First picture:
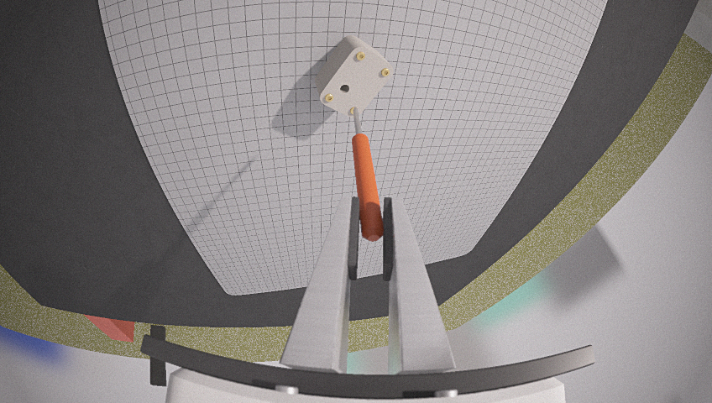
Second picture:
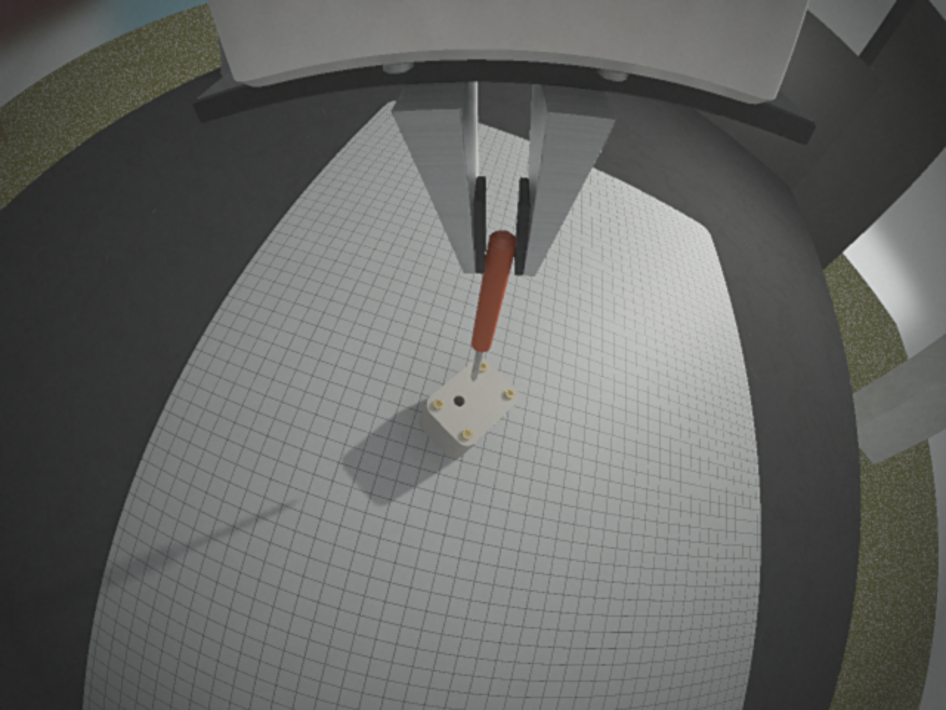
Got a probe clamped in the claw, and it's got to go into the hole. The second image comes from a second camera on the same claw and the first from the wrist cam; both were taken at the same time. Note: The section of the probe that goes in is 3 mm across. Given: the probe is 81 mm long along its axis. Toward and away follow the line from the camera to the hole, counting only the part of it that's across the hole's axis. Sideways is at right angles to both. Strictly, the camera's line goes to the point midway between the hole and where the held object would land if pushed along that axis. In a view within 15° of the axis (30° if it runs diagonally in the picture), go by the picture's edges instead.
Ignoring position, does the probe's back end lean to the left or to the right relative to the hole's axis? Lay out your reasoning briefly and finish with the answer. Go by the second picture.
Tip at (473, 381)
50 mm back along its center line: (488, 308)
If it were straight, that would be at (515, 315)
The difference has a component of 25.7 px to the left
At about 3.08 px/mm, that's 25.7 / 3.08 = 8.3 mm
Its back end leans asin(8.3 / 50) = 10° that way, so its tip points to the right
Answer: left

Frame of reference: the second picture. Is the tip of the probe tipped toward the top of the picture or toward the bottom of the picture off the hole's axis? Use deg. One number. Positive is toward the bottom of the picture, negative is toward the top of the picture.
2

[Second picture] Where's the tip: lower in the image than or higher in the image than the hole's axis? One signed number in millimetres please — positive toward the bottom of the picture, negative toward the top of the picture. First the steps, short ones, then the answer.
Tip at (473, 381), hole at (459, 400)
Gap along the axis ≈ 21.9 mm
Pushed straight in, it lands at (460, 401)
Its miss has a component of 0.0 px toward the bottom of the picture
Scale that way ≈ 1.97 px/mm
Offset = 0.0 / 1.97 = 0.0 mm
Answer: 0.0
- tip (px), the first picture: (355, 106)
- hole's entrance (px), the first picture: (344, 88)
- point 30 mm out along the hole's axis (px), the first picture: (357, 114)
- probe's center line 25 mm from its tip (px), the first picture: (359, 134)
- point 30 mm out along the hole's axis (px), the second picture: (476, 373)
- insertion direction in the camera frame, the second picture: [-0.26, 0.47, 0.84]
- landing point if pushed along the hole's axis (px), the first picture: (346, 88)

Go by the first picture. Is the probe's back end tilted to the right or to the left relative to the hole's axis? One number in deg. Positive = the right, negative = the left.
-9
